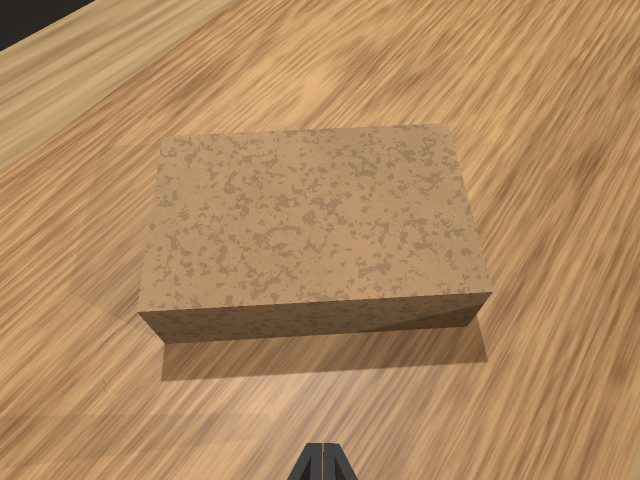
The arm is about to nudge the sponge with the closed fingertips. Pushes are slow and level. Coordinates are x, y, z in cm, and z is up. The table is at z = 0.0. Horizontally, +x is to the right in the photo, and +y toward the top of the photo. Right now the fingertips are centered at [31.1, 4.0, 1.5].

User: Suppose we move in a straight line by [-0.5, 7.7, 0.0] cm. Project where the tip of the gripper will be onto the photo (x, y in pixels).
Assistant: [308, 210]

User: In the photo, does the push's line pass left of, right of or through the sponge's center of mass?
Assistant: Through it

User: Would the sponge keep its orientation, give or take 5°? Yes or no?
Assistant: Yes
